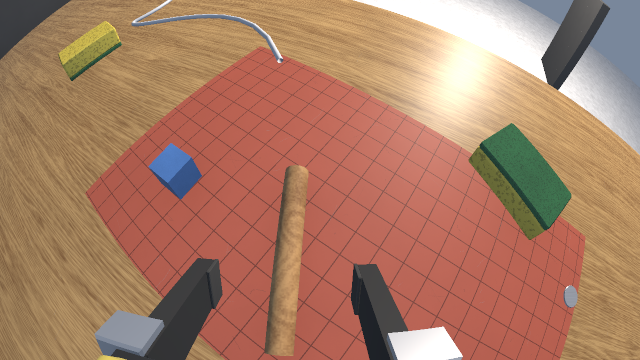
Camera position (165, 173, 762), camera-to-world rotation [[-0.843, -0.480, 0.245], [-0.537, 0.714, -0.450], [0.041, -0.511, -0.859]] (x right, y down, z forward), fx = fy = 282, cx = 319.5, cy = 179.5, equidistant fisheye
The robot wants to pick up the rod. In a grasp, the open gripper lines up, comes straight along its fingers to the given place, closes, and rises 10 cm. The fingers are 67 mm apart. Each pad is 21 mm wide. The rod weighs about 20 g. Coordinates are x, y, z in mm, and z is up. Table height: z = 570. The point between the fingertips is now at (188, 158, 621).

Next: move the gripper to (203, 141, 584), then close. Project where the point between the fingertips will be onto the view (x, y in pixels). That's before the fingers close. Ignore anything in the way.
(285, 257)

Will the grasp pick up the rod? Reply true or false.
true
